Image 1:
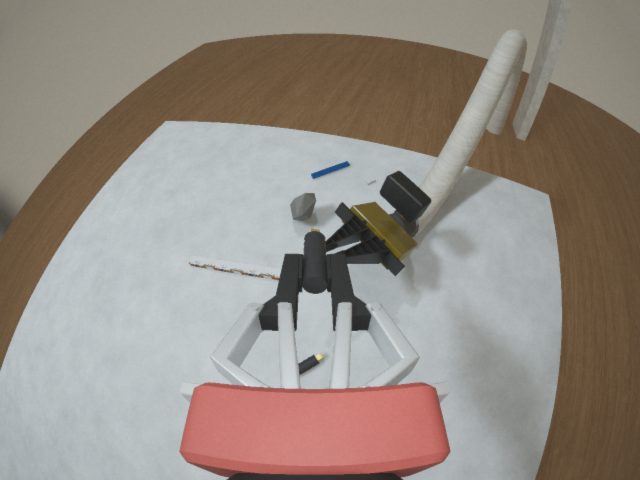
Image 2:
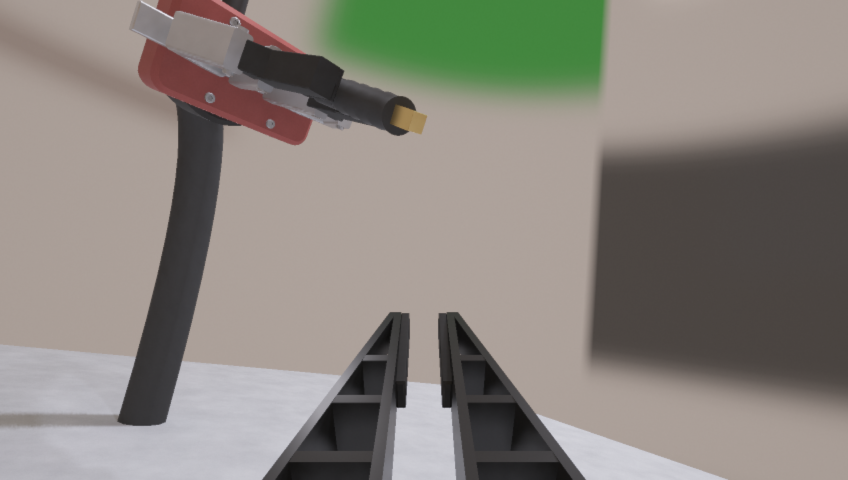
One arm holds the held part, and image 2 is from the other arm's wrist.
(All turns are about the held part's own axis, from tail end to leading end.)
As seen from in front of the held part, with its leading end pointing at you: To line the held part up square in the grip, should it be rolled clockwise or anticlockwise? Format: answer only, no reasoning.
clockwise
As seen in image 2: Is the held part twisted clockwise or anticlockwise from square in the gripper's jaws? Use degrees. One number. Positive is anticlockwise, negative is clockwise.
9.8
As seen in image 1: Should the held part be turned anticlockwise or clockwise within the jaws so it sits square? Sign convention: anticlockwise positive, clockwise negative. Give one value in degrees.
9.8
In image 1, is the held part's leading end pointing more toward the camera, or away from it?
away
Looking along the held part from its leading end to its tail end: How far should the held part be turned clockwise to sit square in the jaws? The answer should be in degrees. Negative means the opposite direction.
9.8
